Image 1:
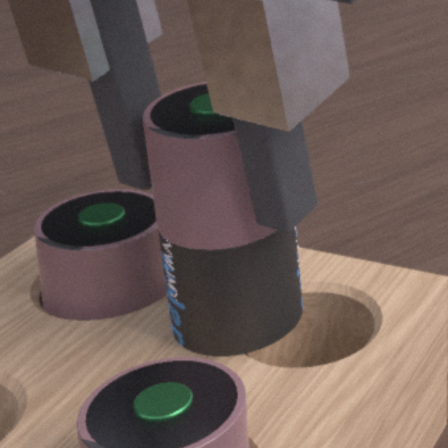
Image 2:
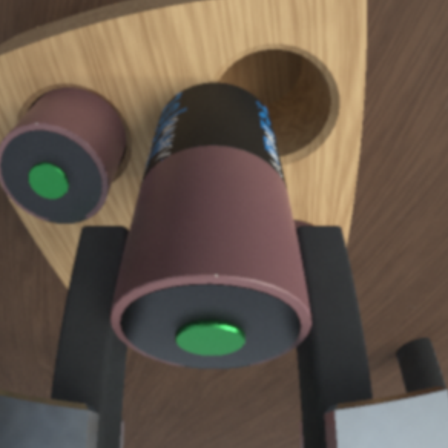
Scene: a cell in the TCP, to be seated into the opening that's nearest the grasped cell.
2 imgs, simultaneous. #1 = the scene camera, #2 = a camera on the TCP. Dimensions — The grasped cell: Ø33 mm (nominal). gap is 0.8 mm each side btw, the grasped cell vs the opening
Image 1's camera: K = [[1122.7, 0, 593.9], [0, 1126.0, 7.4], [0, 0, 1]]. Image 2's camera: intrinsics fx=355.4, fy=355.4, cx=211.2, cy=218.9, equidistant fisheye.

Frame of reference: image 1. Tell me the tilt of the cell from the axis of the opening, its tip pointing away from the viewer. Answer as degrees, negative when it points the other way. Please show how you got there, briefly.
Tip at [238, 317]
50 mm back along its center line: [219, 147]
If it were straight, that would be at [229, 144]
The difference has a component of 1.9 px toward the viewer
At about 1.75 px/mm, that's 1.9 / 1.75 = 1.1 mm
Its tail end leans asin(1.1 / 50) = 1° that way, so its tip points away from the viewer
Answer: 1
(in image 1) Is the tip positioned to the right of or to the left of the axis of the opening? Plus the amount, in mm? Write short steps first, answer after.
Tip at [238, 317], opening at [308, 322]
Gap along the axis ≈ 0.9 mm
Pushed straight in, it lands at [238, 320]
Its miss has a component of 69.5 px to the left
Scale that way ≈ 3.97 px/mm
Offset = 69.5 / 3.97 = 17.5 mm
Answer: 17.5 mm left
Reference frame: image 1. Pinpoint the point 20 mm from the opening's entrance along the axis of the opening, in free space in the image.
[306, 255]
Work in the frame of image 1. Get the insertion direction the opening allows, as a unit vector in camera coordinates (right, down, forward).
[-0.05, 0.95, 0.32]
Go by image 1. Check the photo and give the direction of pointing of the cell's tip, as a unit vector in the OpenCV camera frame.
[-0.02, 0.94, 0.35]
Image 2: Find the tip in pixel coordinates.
[215, 134]
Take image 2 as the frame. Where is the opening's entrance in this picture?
[273, 110]
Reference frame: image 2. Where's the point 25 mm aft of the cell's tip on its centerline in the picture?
[213, 191]
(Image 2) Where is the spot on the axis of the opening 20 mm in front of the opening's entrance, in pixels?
[286, 146]
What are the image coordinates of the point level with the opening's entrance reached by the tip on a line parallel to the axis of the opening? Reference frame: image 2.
[214, 133]
